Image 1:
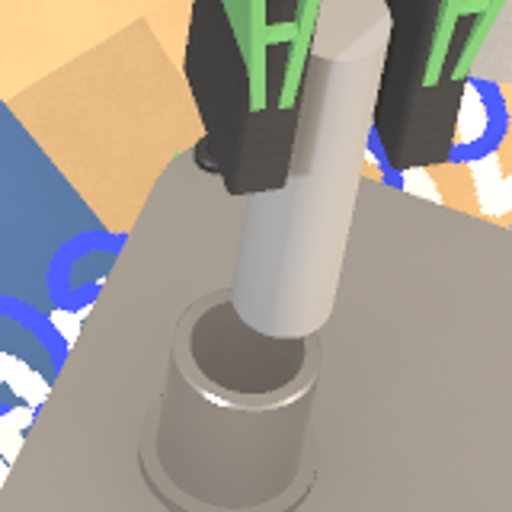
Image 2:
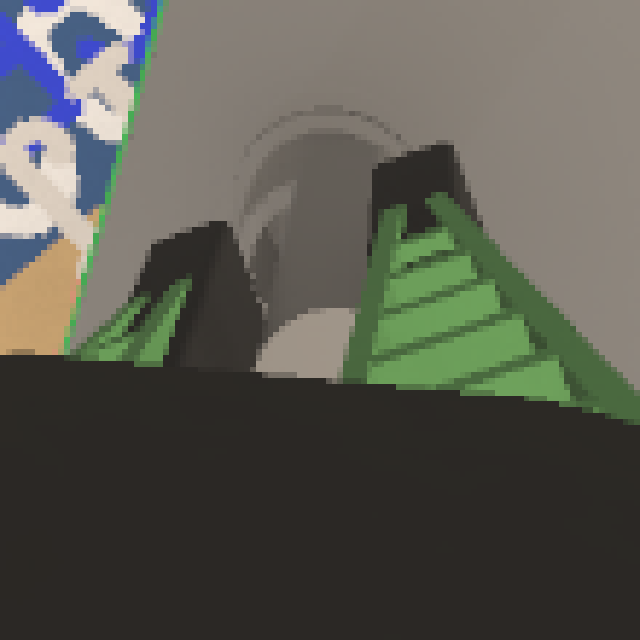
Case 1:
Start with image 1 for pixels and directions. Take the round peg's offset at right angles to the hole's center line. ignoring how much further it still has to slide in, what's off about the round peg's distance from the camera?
it's too far

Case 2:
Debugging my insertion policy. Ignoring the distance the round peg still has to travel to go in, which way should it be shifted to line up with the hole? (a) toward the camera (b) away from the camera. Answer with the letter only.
a

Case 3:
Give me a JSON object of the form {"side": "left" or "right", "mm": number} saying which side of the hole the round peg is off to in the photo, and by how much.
{"side": "right", "mm": 2.9}

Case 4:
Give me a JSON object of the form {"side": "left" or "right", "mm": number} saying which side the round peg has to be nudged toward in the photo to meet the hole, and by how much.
{"side": "left", "mm": 2.9}
